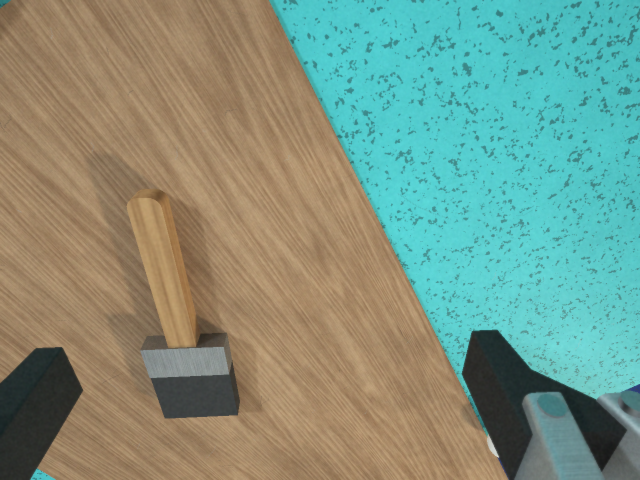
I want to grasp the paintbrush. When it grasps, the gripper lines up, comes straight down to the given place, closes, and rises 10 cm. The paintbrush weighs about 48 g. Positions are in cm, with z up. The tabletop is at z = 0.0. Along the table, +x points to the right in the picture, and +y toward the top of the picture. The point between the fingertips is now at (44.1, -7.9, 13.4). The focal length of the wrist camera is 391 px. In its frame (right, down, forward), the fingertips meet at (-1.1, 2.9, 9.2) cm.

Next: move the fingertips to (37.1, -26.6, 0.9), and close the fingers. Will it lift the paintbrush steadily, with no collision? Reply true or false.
true

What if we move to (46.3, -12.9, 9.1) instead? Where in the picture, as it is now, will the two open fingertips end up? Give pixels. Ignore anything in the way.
(226, 370) and (458, 360)

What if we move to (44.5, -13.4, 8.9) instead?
(184, 375) and (410, 366)

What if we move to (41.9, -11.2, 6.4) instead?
(129, 294) and (343, 286)

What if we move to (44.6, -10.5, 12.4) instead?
(140, 404) and (455, 390)

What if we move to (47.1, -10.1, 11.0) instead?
(232, 354) and (520, 342)
